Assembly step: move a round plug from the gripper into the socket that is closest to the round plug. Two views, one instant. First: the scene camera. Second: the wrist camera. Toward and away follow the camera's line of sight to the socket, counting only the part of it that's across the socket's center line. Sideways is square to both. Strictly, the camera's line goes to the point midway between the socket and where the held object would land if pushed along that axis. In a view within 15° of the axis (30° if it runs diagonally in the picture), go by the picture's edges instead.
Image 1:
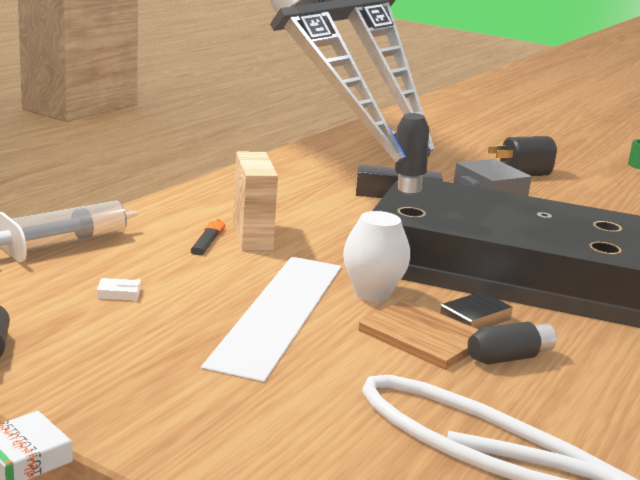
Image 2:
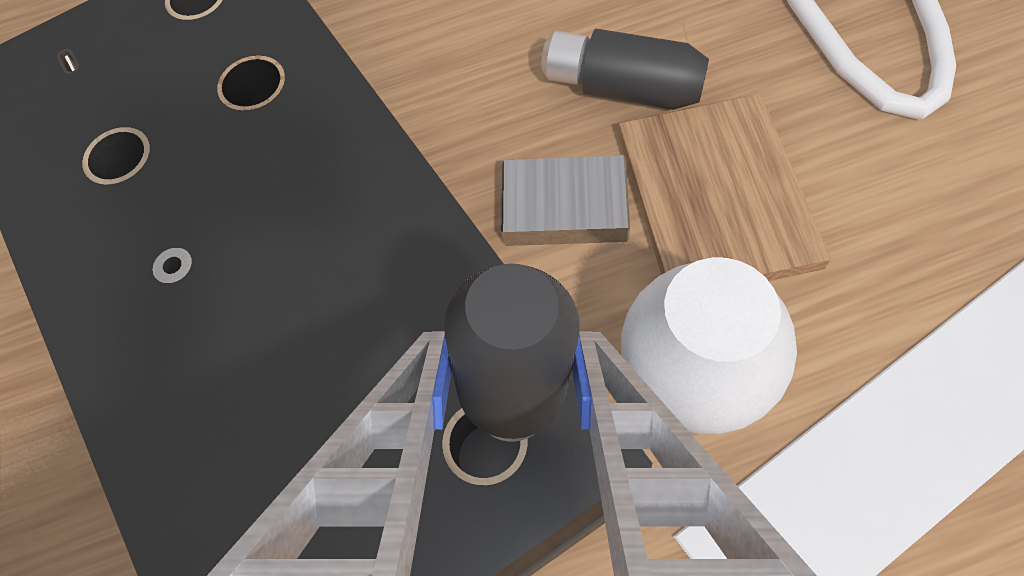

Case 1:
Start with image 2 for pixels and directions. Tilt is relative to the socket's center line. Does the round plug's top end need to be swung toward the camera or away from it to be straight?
The top end needs to be swung away from the camera.

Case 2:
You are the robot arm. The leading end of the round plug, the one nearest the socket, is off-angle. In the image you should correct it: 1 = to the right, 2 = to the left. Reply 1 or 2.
1

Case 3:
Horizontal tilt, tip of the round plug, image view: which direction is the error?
Left

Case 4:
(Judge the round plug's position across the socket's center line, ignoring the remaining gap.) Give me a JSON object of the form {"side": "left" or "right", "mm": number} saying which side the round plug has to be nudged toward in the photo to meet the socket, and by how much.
{"side": "left", "mm": 7.6}
